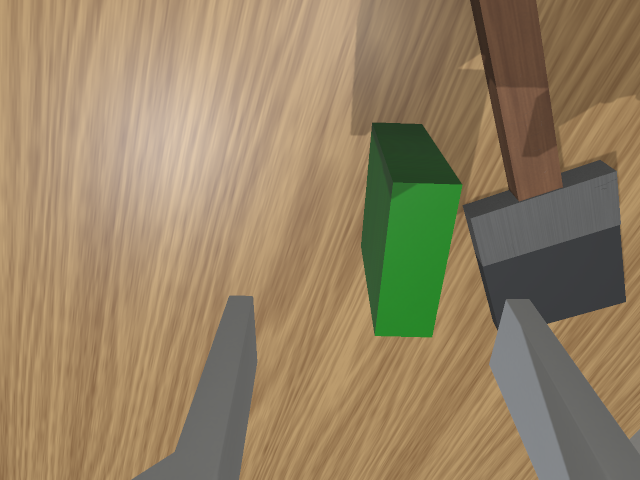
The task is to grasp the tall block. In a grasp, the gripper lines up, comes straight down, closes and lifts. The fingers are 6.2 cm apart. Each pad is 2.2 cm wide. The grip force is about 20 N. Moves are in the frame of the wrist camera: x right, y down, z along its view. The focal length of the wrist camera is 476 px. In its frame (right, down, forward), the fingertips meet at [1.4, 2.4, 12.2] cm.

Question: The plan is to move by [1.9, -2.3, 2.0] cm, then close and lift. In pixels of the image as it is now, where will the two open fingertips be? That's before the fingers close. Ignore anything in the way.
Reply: [326, 241] and [534, 244]

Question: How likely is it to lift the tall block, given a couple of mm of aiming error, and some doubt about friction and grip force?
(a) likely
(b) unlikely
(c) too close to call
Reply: b
